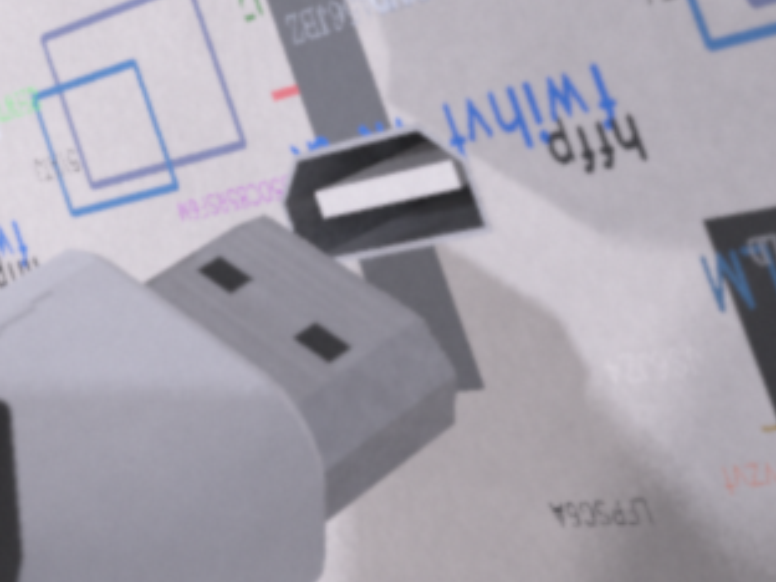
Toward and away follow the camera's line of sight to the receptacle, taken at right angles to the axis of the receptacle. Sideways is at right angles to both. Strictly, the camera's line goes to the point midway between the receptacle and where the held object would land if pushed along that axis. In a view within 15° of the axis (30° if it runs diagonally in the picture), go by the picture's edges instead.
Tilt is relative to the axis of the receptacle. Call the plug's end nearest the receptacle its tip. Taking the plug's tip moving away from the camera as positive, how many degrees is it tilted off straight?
-4°

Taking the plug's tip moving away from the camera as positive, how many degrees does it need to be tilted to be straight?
4°

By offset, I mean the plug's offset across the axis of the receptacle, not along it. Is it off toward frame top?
No

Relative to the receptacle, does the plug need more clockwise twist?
No.

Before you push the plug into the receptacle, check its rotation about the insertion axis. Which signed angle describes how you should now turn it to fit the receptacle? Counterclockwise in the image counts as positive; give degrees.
+36°

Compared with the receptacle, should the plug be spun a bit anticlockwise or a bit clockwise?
anticlockwise

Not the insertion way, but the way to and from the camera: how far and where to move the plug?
6.4 mm farther from the camera

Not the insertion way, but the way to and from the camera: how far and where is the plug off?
6.4 mm too close to the camera

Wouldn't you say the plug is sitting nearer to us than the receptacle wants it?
Yes

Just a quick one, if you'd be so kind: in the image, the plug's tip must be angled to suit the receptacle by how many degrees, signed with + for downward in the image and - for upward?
+6°

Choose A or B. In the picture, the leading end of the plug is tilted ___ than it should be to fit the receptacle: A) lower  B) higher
B
